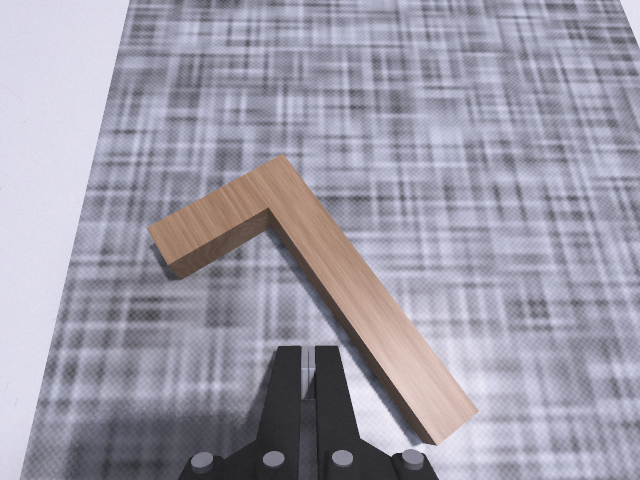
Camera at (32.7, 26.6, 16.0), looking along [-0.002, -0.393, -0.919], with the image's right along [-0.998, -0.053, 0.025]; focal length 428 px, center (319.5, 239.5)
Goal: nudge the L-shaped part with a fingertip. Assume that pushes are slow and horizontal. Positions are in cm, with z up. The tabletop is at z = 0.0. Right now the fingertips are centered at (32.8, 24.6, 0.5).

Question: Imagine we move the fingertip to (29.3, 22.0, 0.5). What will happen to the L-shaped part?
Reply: It slides, and turns counterclockwise by about 30° (seen from above).

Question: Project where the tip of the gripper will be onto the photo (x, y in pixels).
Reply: (406, 294)

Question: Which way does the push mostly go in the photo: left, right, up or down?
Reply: right

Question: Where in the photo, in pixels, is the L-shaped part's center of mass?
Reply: (310, 270)

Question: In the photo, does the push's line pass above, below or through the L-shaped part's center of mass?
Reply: Below it
